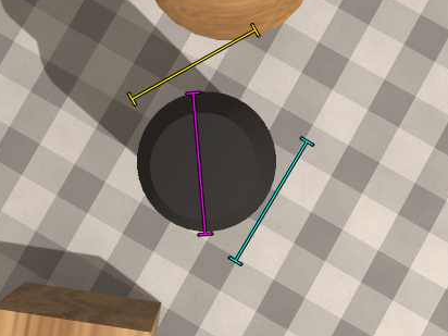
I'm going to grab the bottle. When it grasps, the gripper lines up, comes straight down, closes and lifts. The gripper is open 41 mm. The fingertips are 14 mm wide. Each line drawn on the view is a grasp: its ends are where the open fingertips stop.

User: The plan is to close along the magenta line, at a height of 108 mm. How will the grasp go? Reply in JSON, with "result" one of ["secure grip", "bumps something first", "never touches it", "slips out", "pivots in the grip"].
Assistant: {"result": "secure grip"}
